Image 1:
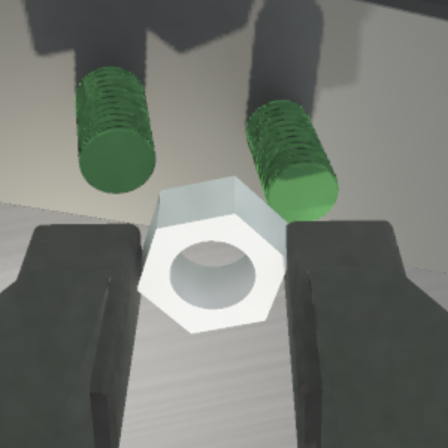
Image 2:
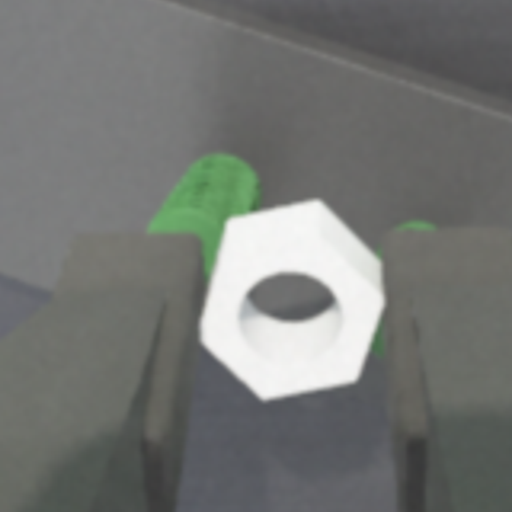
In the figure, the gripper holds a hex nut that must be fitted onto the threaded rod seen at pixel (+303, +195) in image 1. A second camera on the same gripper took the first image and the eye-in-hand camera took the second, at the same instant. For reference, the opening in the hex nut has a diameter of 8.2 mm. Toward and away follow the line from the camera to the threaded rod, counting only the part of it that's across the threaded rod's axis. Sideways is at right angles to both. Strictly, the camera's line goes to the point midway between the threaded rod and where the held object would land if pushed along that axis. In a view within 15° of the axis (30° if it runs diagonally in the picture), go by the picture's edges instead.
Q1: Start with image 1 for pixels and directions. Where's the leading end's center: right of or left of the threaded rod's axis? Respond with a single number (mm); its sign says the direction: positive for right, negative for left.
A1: -10.0
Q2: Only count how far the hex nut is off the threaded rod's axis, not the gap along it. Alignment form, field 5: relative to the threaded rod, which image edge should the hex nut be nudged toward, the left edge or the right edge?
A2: Right edge
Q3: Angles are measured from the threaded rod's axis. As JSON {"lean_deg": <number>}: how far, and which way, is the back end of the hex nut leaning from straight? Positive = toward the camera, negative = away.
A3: {"lean_deg": 3}
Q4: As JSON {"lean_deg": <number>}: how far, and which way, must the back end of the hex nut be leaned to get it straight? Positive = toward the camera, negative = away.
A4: {"lean_deg": -3}
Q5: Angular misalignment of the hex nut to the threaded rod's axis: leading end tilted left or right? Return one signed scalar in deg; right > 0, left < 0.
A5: 8
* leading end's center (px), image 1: [213, 233]
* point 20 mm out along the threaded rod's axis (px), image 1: [351, 318]
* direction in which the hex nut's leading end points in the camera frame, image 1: [0.02, -0.52, 0.86]
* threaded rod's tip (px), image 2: [186, 250]
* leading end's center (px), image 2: [292, 279]
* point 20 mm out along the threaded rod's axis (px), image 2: [117, 363]
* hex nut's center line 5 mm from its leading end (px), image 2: [290, 307]
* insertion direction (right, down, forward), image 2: [0.17, -0.33, 0.93]
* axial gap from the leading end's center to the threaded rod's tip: 5.0 mm
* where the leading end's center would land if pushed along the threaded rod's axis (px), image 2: [302, 254]
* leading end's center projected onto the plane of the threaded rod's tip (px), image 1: [207, 206]
